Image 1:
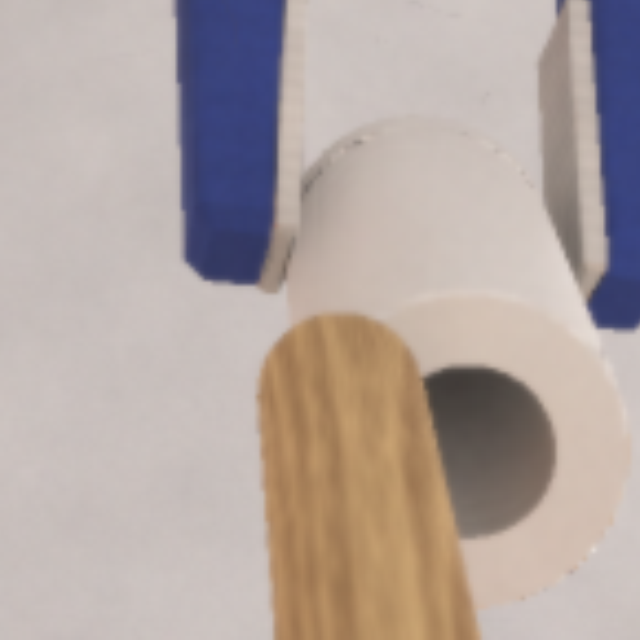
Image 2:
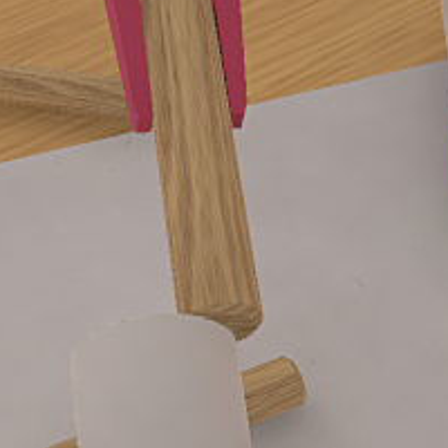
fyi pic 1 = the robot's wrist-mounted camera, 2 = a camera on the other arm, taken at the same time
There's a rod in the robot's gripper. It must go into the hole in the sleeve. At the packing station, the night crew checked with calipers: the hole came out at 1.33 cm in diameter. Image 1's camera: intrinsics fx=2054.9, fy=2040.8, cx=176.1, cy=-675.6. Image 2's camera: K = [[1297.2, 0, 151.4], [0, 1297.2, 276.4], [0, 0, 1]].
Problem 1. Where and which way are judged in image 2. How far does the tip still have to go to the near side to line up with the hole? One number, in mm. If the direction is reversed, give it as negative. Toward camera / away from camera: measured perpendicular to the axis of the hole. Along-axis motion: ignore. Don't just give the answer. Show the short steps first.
Image 2: tip at (222, 330), hole at (153, 351)
Image 1: tip at (338, 385), hole at (468, 451)
Let g be the gap along the axis, d the offset away from image 2's camera, and s the offset to the right in image 2
s ≈ 10.5 mm
In image 2 it looks 1.8 mm out along the axis: 0.9 g - 0.43 d + 0.01 s = 1.8
In image 1 it looks -6.3 mm out along the axis: 0.5 g + 0.8 d - 0.34 s = -6.3
Solving: g = 0.2 mm, d = -3.5 mm
Final answer: -3.5
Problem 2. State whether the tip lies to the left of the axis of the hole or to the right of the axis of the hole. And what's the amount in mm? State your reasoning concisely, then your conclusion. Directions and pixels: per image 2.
Tip at (222, 330), hole at (153, 351)
Gap along the axis ≈ 0.1 mm
Pushed straight in, it lands at (222, 331)
Its miss has a component of 71.2 px right
Scale that way ≈ 6.78 px/mm
Offset = 71.2 / 6.78 = 10.5 mm
Final answer: right, 10.5 mm
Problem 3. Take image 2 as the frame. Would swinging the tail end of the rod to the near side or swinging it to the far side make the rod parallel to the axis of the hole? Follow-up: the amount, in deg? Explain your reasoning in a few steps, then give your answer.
Tip at (222, 330)
50 mm back along its center line: (182, 59)
If it were straight, that would be at (182, 59)
The difference has a component of 0.0 px to the near side
At about 3.77 px/mm, that's 0.0 / 3.77 = 0.0 mm
Its tail end leans asin(0.0 / 50) = 0° that way
Final answer: 0 degrees
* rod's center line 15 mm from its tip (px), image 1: (356, 501)
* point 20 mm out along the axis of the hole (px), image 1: (511, 620)
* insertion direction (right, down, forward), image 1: [0.00, -0.01, 1.00]
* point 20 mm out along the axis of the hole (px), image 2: (139, 235)
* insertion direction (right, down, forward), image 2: [0.11, 0.87, -0.48]
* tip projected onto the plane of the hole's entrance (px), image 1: (338, 384)
